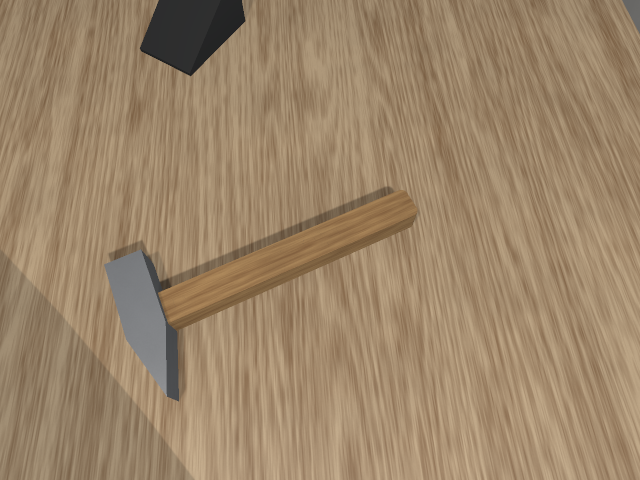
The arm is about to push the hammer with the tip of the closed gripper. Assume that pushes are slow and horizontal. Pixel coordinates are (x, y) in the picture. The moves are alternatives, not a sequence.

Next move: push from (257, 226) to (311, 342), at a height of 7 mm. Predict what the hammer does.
It slides, and turns clockwise by about 45° (seen from above).

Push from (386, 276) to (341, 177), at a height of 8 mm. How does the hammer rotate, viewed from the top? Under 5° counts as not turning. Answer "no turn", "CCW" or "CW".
CCW

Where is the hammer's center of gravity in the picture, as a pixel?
(163, 307)

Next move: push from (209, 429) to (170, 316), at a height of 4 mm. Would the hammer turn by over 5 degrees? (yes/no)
no

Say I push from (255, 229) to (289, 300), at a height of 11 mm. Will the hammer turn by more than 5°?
Yes

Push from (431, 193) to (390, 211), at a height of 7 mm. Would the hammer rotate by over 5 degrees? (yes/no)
no
